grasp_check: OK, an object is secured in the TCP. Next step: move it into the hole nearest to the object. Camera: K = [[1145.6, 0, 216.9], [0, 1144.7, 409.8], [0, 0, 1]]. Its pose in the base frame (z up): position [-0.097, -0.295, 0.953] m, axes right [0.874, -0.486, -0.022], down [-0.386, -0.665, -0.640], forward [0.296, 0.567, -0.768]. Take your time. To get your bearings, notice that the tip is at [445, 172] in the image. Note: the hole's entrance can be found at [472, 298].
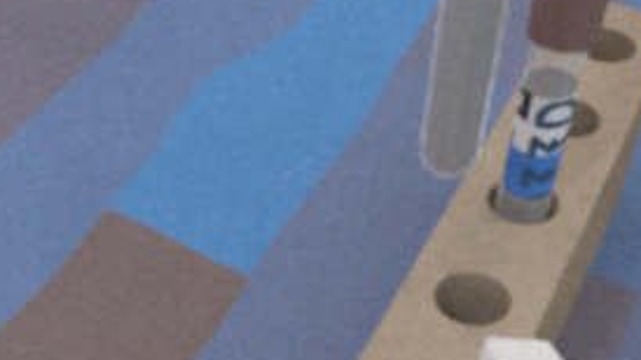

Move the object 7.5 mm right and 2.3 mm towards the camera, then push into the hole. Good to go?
Yes. It's already straight, so go ahead.
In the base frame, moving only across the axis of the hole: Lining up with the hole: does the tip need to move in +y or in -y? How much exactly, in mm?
6.9 mm -y
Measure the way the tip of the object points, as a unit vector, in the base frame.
[0.00, 0.00, -1.00]
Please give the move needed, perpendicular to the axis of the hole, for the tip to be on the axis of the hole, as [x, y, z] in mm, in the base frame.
[3.9, -6.9, 0.0]
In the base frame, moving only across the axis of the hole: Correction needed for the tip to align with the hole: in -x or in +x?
+x
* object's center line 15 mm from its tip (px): [460, 86]
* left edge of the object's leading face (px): [432, 170]
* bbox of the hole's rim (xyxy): [433, 271, 511, 326]
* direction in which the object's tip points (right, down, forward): [0.02, 0.64, 0.77]
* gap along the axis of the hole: 22.5 mm
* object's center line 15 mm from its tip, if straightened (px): [460, 86]
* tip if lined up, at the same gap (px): [495, 189]
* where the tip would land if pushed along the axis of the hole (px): [428, 281]
